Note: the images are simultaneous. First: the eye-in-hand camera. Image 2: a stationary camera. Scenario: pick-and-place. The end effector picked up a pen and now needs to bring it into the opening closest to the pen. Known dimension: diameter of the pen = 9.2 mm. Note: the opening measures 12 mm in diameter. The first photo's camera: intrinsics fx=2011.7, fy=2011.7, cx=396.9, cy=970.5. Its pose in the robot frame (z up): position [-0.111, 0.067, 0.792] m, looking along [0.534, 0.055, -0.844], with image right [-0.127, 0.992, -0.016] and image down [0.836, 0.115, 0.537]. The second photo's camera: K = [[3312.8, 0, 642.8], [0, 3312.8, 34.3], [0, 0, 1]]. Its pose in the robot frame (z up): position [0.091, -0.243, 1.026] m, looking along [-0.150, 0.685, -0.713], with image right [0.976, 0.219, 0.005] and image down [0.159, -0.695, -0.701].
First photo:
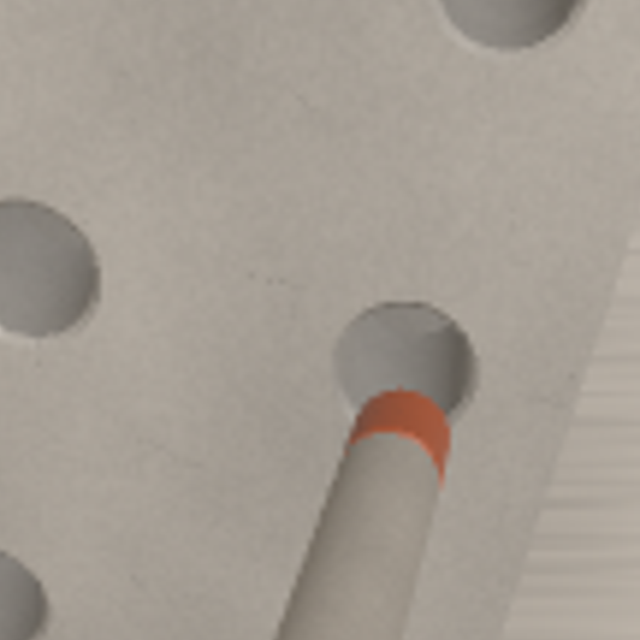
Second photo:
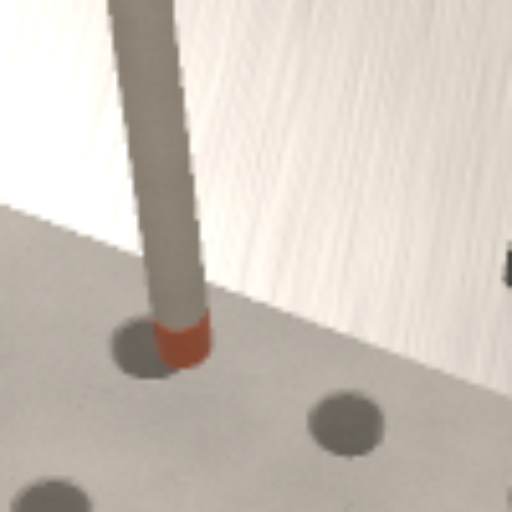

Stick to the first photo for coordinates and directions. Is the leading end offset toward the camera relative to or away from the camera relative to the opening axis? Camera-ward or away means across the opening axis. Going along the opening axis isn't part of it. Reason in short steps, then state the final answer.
The first photo: leading end at (402, 434), opening at (403, 373)
The second photo: leading end at (184, 348), opening at (151, 346)
Let g be the gap along the axis, d the offset away from the first photo's camera, and s the offset to the right in the first photo
s ≈ 0.5 mm
In the first photo it looks 5.4 mm out along the axis: 0.41 g + 0.91 d = 5.4
In the second photo it looks -0.1 mm out along the axis: 0.59 g - 0.21 d + 0.78 s = -0.1
Solving: g = 1.1 mm, d = 5.4 mm
=> away
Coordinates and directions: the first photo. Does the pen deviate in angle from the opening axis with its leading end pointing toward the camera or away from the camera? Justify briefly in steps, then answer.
Leading end at (402, 434)
30 mm back along its center line: (362, 565)
If it were straight, that would be at (384, 599)
The difference has a component of 30.3 px toward the camera
At about 10.96 px/mm, that's 30.3 / 10.96 = 2.8 mm
Its tail end leans asin(2.8 / 30) = 5° that way, so its leading end points away from the camera
=> away
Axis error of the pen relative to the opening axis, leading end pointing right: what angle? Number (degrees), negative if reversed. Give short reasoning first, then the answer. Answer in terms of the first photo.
Leading end at (402, 434)
30 mm back along its center line: (362, 565)
If it were straight, that would be at (384, 599)
The difference has a component of 25.7 px left
At about 12.4 px/mm, that's 25.7 / 12.4 = 2.1 mm
Its tail end leans asin(2.1 / 30) = 4° that way, so its leading end points right
=> 4
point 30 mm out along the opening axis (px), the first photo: (385, 532)
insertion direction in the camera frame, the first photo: [0.05, -0.65, 0.76]
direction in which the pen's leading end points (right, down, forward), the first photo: [0.11, -0.57, 0.82]
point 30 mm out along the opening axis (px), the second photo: (157, 232)
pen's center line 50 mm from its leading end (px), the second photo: (160, 163)
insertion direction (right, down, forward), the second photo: [-0.14, 0.66, 0.74]
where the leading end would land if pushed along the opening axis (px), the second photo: (184, 352)
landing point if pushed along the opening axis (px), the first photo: (403, 429)
